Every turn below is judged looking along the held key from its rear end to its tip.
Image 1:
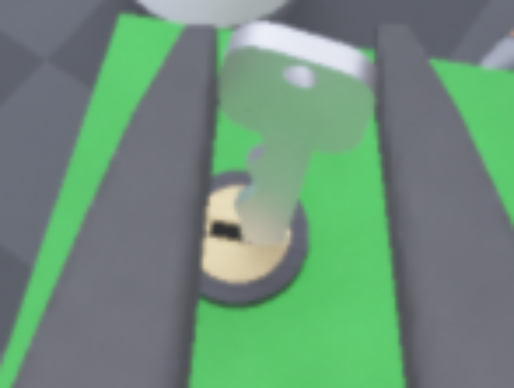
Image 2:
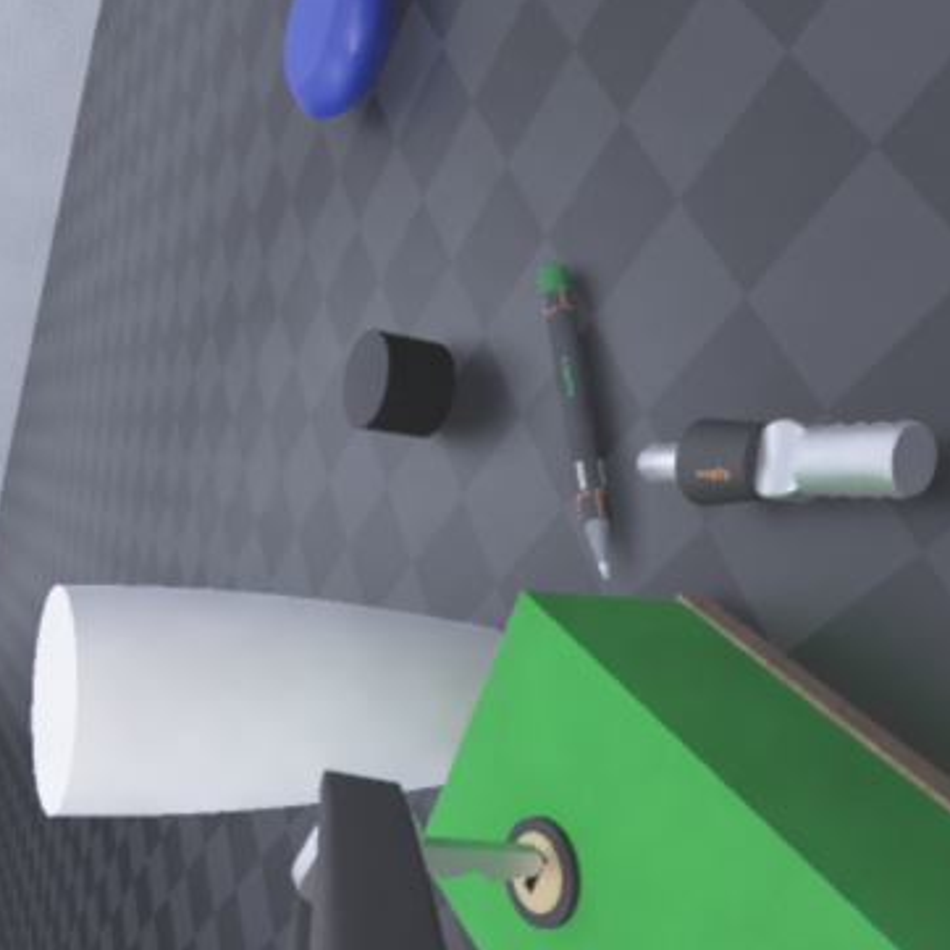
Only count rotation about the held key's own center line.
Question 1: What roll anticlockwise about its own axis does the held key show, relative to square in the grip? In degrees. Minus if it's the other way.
-14
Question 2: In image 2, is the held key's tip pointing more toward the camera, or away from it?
away
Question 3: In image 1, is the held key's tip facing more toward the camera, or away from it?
away
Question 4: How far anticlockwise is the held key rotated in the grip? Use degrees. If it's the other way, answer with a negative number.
-14
